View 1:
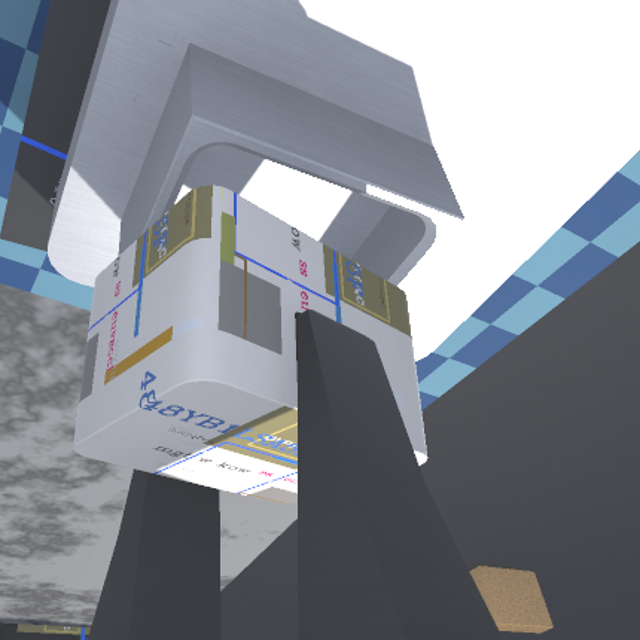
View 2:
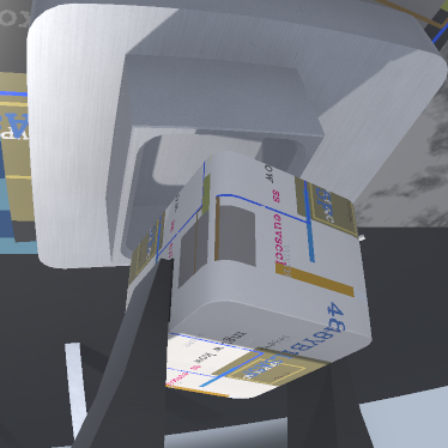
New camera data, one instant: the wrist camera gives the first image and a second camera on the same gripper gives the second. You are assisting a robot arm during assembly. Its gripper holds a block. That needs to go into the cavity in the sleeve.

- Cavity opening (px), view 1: (284, 259)
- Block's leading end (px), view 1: (253, 291)
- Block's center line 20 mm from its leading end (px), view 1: (253, 378)
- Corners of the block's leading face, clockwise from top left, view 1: (85, 285), (206, 174), (416, 297), (284, 365)
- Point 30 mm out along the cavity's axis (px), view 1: (299, 361)
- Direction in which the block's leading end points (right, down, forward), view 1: [0.00, -0.89, 0.46]
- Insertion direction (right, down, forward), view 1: [-0.08, -0.79, 0.61]
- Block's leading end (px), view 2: (235, 233)
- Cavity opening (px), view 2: (205, 206)
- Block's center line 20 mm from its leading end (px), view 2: (235, 301)
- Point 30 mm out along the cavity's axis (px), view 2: (224, 297)
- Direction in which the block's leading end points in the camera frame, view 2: [0.00, -0.89, 0.46]
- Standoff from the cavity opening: 16.5 mm
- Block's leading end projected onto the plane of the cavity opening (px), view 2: (223, 184)
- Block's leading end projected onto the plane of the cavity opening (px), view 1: (248, 238)
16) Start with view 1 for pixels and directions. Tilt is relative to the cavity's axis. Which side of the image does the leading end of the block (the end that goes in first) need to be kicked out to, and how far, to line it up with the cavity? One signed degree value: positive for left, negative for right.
6°
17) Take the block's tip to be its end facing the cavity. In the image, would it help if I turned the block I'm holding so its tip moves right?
No
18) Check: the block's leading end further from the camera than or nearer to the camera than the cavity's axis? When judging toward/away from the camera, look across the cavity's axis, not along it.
Nearer
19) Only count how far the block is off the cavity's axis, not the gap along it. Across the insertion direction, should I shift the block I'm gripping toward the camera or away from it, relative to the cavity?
I should shift it away from the camera.
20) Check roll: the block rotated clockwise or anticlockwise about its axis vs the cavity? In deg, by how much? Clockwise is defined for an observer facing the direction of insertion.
15 degrees clockwise
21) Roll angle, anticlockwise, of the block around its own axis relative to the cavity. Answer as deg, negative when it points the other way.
-15
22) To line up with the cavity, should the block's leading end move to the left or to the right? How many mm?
7.4 mm right
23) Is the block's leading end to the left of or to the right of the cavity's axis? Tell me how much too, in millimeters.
7.4 mm left
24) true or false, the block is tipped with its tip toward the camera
true
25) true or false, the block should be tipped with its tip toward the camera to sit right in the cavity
false
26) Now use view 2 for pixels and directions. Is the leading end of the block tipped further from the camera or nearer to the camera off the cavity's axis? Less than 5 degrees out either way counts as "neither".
neither
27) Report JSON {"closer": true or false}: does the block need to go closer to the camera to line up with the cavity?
{"closer": false}
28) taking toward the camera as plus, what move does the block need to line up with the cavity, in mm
-8.8 mm
